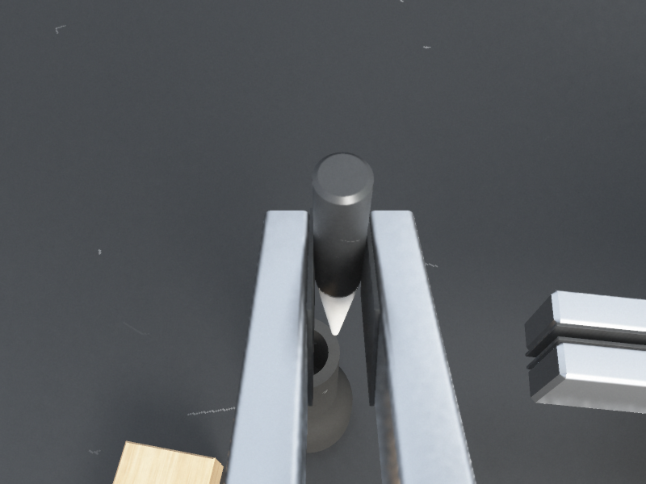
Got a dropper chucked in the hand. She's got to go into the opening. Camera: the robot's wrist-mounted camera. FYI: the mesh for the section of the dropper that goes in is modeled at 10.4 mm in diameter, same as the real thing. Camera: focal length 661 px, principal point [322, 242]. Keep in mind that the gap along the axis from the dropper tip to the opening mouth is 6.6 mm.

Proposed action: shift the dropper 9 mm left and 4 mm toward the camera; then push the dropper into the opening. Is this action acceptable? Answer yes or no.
Yes. It's already straight, so go ahead.
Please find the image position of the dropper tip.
[335, 331]
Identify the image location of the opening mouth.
[302, 352]
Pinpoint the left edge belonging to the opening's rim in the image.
[276, 352]
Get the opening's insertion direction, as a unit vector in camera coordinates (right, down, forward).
[0.00, 0.45, 0.89]
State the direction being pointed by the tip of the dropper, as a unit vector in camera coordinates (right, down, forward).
[0.00, 0.45, 0.89]
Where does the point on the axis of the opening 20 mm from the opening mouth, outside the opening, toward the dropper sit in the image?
[300, 329]
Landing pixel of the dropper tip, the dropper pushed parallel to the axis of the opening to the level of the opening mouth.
[334, 339]
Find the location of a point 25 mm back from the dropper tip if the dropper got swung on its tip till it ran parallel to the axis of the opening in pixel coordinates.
[336, 298]
